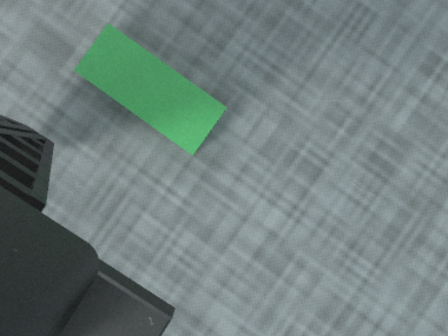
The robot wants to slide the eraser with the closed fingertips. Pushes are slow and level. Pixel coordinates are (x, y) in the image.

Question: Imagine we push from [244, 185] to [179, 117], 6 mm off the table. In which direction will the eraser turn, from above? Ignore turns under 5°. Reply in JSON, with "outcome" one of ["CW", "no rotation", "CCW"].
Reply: {"outcome": "no rotation"}
